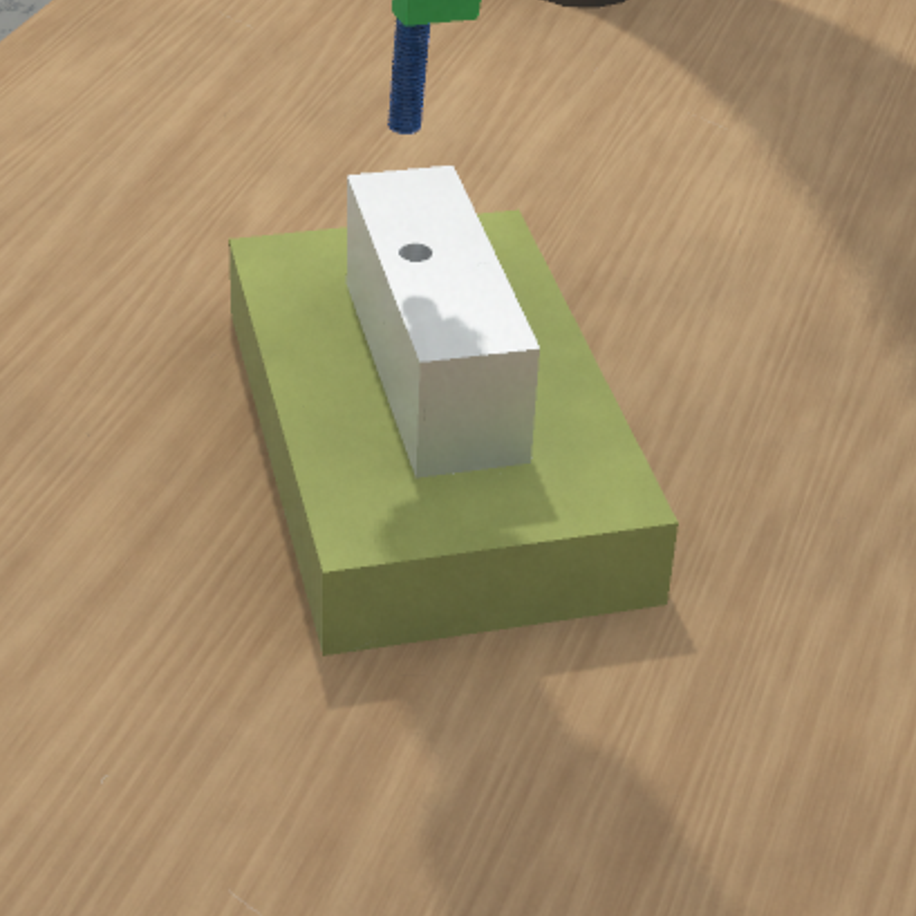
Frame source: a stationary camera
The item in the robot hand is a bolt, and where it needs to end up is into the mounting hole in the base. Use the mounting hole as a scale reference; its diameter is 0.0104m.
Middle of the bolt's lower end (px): [404, 126]
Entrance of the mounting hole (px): [415, 252]
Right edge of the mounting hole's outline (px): [432, 253]
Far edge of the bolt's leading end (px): [404, 118]
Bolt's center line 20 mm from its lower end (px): [409, 65]
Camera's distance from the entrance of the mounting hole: 60.0 cm
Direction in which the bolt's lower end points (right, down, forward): [-0.09, 0.81, 0.58]
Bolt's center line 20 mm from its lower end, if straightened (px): [406, 65]
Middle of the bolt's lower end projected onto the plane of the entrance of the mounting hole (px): [400, 255]
